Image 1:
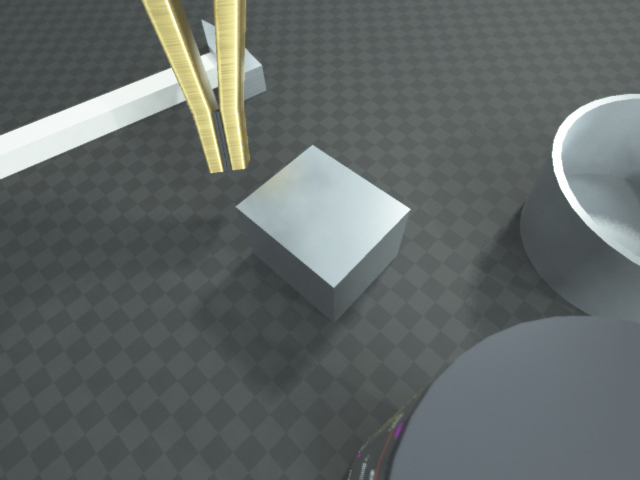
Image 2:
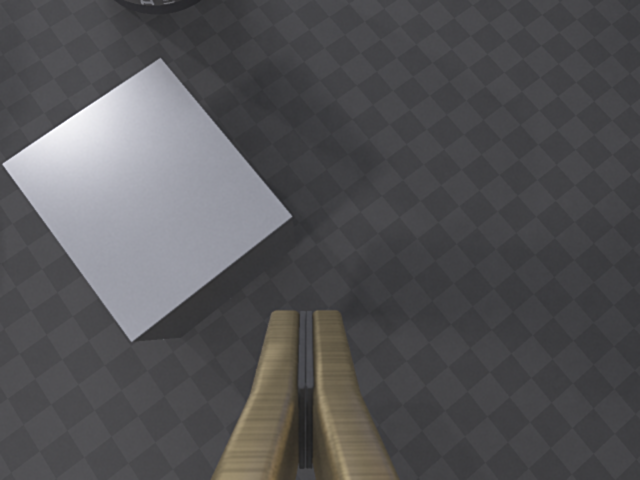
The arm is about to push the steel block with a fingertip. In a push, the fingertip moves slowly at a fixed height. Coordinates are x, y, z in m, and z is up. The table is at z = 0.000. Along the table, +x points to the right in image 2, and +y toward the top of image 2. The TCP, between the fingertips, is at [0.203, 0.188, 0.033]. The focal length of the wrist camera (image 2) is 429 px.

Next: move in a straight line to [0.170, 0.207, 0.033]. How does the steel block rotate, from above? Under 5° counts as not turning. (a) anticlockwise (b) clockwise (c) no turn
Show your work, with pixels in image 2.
The push goes from [306, 347] to [187, 277].
In image 2, it goes mostly left.
The center of mass is at [171, 211]. Projected to the push's height, it's at [158, 200].
The push's line passes below the center of mass.
Pushing left, below the center of mass, turns it clockwise.
Answer: b
